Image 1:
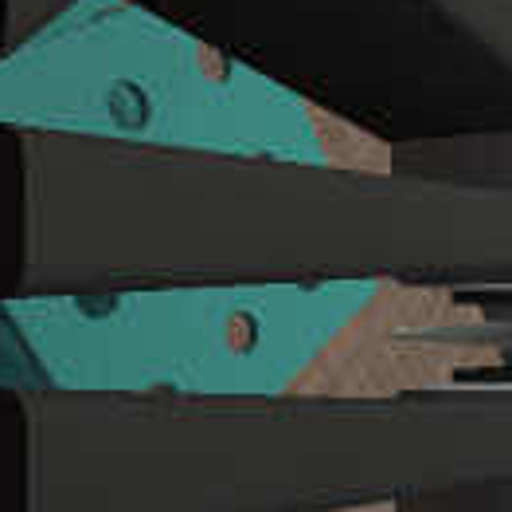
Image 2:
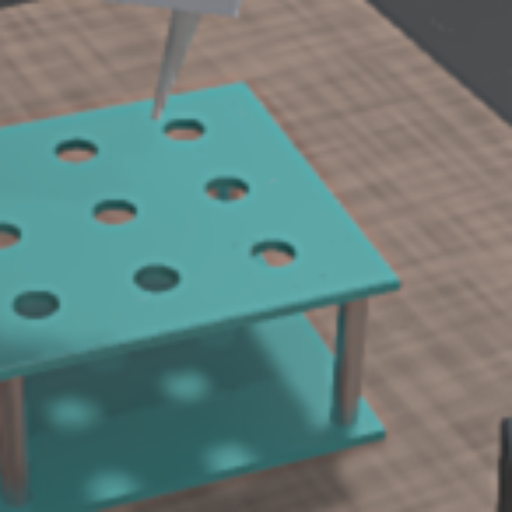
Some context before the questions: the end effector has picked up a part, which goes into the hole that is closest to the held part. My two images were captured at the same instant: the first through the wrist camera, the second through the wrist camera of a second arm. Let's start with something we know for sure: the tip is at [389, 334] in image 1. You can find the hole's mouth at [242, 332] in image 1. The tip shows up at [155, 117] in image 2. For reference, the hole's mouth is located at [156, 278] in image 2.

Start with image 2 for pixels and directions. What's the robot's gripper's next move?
Tilt the part's rear end 14.2 degrees left and 4.2 degrees away from the camera, pivoting on its tip. Shift the part 0.7 mm away from the camera. Then slide it straight in.
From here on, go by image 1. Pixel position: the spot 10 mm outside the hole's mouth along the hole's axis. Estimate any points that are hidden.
[288, 332]
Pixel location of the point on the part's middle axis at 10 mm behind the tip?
[449, 334]
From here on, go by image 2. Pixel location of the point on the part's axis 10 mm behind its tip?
[172, 62]
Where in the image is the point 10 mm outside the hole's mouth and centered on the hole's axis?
[156, 226]
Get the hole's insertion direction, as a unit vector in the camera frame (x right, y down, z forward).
[-0.01, 0.75, 0.67]
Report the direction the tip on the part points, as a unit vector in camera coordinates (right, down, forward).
[-0.26, 0.68, 0.69]
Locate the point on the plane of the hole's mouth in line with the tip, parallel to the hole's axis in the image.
[155, 280]
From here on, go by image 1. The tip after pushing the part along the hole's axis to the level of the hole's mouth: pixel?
[242, 336]
